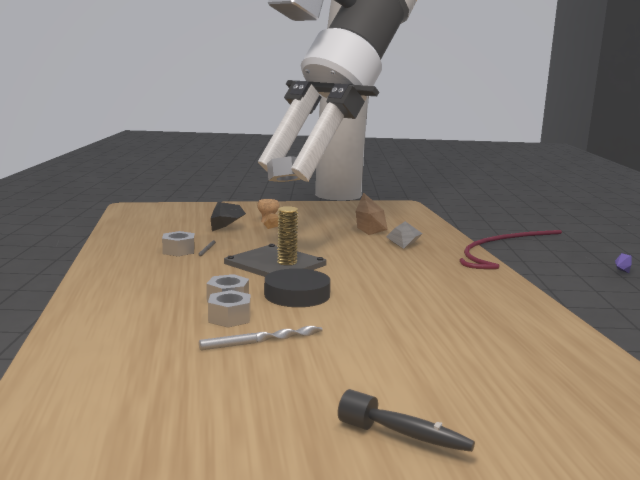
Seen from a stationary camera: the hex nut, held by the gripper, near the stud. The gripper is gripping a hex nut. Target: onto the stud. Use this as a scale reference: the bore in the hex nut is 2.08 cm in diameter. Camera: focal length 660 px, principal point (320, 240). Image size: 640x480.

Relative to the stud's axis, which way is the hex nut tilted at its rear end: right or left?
Left

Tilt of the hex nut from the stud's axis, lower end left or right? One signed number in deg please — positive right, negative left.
6

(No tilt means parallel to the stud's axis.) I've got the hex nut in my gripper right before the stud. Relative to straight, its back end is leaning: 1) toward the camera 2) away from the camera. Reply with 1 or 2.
2

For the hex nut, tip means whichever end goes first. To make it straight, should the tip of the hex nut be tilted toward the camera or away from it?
The tip should be tilted 22° away from the camera.

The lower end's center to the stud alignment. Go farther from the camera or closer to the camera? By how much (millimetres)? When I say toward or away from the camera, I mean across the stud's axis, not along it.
Can't tell exactly from this view: probably between 18.0 mm closer and 0.0 mm. A closer look or another angle would help.

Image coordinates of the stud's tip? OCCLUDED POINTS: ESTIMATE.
(288, 208)

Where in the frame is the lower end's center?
(287, 178)

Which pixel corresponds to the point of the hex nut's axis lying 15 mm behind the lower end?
(285, 162)

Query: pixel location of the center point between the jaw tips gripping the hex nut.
(282, 171)

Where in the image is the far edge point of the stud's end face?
(288, 206)

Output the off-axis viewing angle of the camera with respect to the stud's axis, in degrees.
77°

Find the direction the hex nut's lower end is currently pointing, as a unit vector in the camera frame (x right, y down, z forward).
[0.10, 0.99, -0.10]

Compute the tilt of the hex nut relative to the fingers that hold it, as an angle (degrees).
34°

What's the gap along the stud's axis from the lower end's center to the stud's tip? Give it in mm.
27.8 mm

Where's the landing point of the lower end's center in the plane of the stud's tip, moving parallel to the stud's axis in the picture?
(286, 206)

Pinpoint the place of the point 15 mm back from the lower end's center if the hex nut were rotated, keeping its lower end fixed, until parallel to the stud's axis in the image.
(287, 162)
